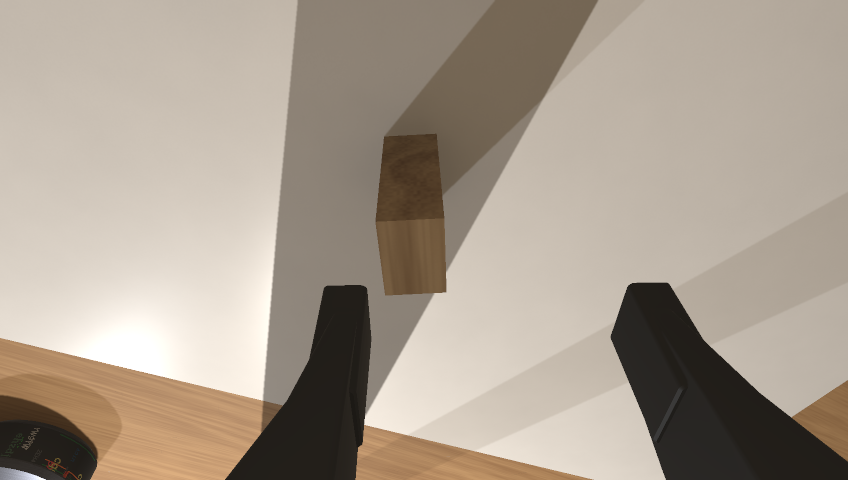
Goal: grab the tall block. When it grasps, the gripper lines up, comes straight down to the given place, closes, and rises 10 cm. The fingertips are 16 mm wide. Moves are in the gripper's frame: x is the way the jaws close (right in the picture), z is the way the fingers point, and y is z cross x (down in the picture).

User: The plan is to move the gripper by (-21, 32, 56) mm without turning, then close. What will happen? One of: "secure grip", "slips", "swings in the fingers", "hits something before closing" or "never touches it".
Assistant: never touches it
